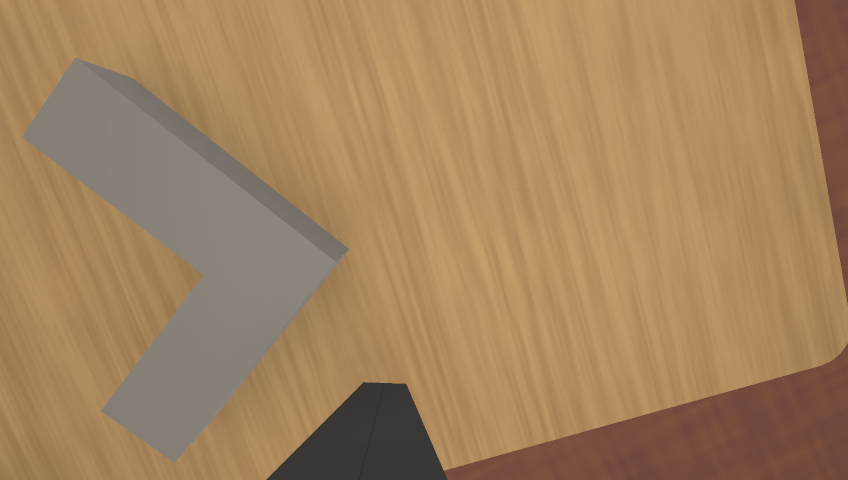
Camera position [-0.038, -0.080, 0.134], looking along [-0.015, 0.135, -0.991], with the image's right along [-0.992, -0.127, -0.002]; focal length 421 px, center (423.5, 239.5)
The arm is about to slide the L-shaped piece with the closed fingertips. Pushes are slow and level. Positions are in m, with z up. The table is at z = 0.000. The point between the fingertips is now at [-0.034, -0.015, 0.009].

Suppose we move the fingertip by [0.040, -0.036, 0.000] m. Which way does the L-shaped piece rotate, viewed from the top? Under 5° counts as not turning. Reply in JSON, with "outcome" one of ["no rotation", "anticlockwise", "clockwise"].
{"outcome": "anticlockwise"}

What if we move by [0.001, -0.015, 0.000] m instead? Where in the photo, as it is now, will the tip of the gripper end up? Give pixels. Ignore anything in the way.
[387, 344]

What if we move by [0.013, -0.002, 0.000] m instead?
[344, 377]

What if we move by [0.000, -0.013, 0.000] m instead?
[390, 349]

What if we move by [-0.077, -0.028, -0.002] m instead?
[639, 331]

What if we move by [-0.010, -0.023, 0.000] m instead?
[425, 324]

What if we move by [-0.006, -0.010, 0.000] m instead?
[407, 361]
